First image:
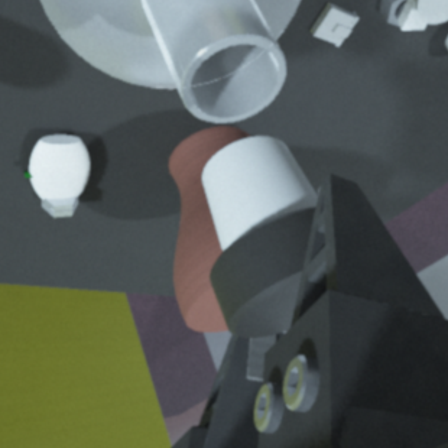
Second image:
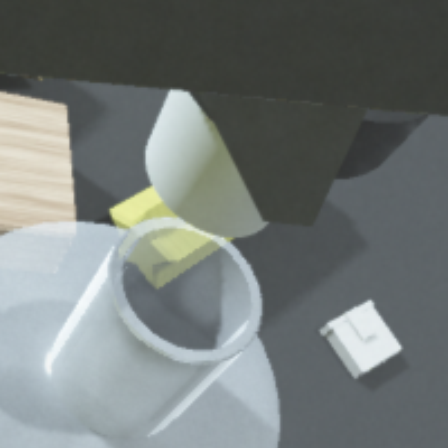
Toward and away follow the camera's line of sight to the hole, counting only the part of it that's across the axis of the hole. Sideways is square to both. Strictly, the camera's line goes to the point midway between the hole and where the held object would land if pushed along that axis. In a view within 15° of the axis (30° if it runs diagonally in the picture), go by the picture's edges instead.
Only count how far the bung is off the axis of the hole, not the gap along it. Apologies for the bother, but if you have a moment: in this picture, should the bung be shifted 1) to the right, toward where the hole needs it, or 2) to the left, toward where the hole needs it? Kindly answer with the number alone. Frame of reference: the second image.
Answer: 1

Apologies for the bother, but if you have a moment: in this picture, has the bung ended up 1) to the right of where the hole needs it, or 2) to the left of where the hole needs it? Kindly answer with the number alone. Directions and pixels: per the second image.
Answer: 2
